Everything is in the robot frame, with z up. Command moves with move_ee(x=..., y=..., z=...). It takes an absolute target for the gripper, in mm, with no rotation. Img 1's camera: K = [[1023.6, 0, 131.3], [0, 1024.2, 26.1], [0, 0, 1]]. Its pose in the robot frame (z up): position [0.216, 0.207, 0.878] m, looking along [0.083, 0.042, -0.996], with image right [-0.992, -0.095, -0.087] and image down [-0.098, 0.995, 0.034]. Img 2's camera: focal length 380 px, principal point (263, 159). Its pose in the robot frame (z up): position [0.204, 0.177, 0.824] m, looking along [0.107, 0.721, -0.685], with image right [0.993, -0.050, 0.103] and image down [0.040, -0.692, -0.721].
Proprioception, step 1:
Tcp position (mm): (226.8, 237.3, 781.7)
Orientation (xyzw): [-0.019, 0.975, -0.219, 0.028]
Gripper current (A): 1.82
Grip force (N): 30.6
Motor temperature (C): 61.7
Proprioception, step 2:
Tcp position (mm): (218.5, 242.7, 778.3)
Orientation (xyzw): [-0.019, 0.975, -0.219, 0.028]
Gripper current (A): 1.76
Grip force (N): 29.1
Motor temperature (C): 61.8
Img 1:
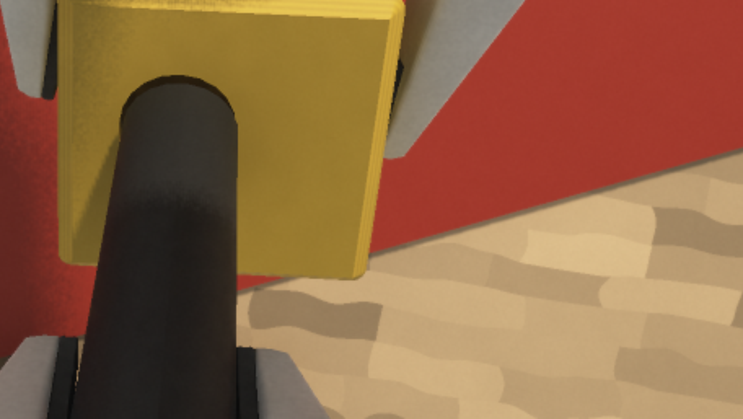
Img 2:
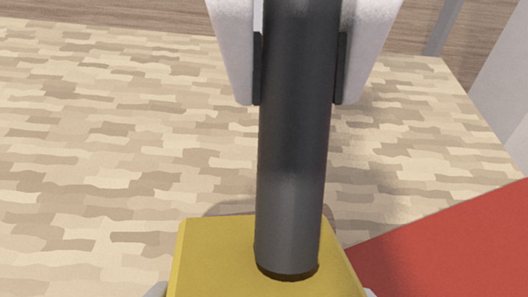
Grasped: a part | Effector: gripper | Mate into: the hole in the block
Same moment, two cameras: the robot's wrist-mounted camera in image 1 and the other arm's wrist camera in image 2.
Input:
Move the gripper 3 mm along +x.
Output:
move_ee(x=221.5, y=242.7, z=778.3)
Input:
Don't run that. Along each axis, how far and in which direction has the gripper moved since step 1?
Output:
(-8.3, 5.4, -3.4)
